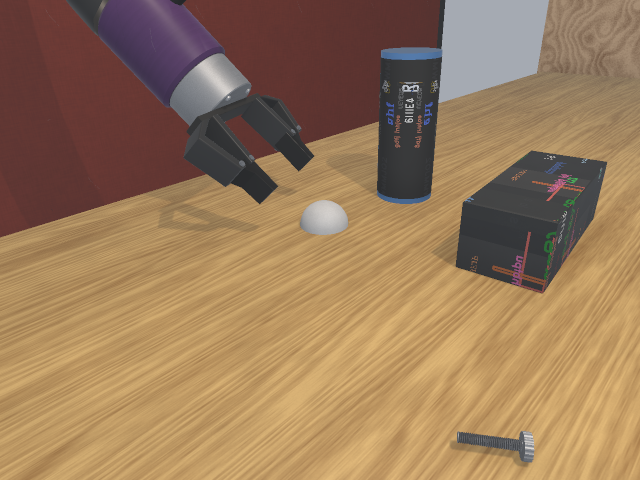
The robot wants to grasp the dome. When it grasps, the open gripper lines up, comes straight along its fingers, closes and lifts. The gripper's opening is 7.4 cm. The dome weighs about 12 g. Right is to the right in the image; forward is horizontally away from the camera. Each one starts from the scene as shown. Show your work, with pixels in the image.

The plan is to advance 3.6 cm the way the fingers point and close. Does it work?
Open fingertips: (302, 226) and (331, 193)
Their height above the table: 1.3 cm
Way in: clear.
The fingers overlap it by 0.7 cm from their tips.
They meet a corner or a slope.
That's too steep for friction to hold.
Answer: No

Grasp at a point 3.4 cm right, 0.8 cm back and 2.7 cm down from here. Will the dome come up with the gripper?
Open fingertips: (315, 227) and (342, 195)
Their height above the table: 1.2 cm
Way in: clear.
The fingers overlap it by 1.5 cm from their tips.
Width at the pads: 4.0 cm
Once gripped, the pads press on it about 15° from head-on.
Weight: about 12 g
Center of mass: (324, 216)
The pads can hold that.
Answer: Yes
